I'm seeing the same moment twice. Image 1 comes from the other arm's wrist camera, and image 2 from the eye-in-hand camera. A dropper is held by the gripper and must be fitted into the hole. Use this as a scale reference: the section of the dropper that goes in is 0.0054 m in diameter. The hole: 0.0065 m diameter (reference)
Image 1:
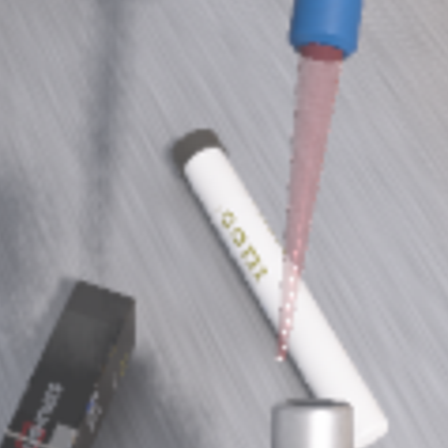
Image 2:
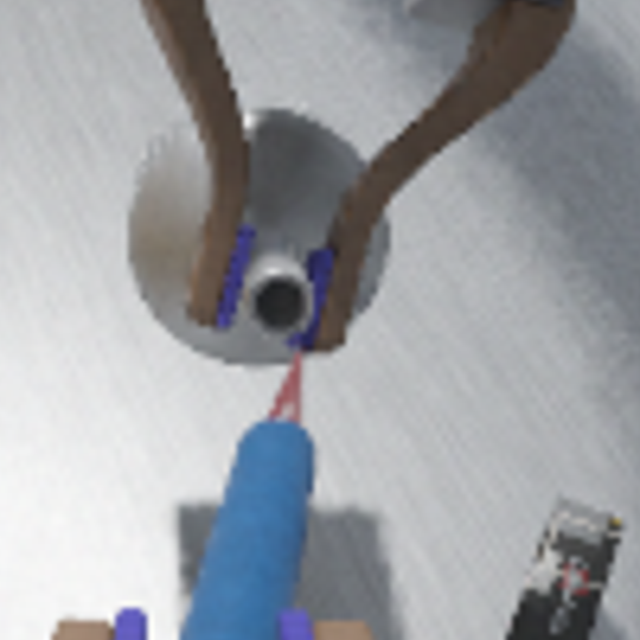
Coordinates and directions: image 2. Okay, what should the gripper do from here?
Tilt the dropper's tail end 8 deg to the right and 2 deg toward the top of the picture, pivoting on its tip. Move the dropper 2 mm to the left and 6 mm toward the top of the picture. Then push it straight in.
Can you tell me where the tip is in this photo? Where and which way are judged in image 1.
(280, 361)
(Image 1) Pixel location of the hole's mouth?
(312, 403)
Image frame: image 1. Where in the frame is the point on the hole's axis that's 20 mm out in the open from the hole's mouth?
(314, 219)
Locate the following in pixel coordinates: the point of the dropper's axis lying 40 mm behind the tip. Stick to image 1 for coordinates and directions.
(324, 31)
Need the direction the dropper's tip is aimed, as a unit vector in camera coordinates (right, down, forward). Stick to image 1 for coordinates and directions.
[-0.13, 0.99, 0.04]
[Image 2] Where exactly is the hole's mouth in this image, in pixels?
(279, 304)
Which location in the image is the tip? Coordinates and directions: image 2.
(299, 356)
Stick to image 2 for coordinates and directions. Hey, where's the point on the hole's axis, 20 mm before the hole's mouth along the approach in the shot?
(290, 338)
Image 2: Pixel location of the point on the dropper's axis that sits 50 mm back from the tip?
(267, 497)
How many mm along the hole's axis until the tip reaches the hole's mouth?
4 mm
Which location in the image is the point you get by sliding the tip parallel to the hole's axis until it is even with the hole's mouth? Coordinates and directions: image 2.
(296, 349)
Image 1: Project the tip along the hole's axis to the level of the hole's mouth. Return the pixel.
(280, 397)
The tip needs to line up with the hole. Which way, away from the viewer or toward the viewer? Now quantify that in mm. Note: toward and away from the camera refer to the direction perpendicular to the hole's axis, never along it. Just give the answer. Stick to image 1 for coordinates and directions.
Toward, 5 mm
